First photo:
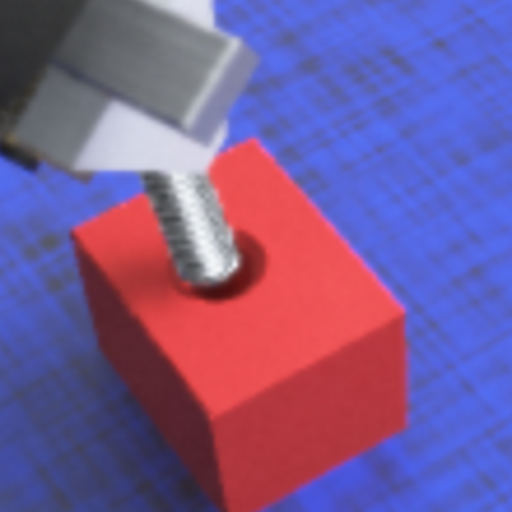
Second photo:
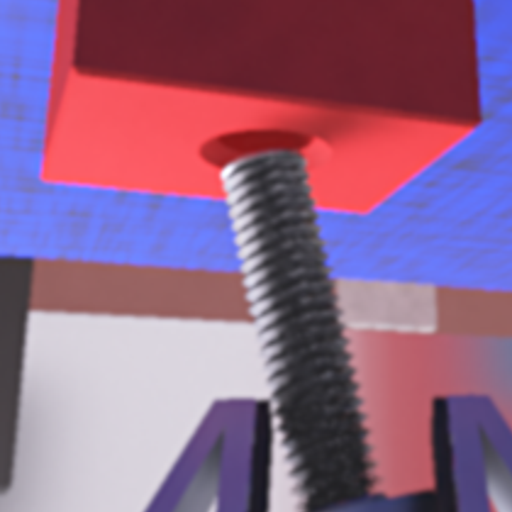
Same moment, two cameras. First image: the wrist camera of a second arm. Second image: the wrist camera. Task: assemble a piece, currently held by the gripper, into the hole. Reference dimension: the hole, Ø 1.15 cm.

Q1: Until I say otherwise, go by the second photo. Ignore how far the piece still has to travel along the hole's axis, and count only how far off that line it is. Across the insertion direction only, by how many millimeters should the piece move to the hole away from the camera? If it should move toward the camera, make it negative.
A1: +1.8 mm
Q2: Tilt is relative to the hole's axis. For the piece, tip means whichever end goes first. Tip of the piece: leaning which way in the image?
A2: Left
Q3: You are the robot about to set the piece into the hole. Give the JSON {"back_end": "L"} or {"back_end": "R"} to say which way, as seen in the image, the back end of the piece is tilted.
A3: {"back_end": "R"}
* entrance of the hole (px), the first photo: (217, 264)
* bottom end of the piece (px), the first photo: (208, 264)
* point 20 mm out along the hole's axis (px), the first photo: (204, 179)
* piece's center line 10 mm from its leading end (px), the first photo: (190, 217)
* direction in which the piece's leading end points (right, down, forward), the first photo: [0.18, 0.54, 0.82]
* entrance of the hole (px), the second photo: (265, 153)
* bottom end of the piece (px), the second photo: (263, 164)
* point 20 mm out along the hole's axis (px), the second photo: (262, 325)
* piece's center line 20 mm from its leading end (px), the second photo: (302, 336)
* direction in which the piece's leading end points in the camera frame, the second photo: [-0.24, -0.91, 0.35]
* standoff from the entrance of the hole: 2.0 mm
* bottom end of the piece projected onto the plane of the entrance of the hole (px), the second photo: (263, 148)
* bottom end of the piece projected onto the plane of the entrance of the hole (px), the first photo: (210, 272)
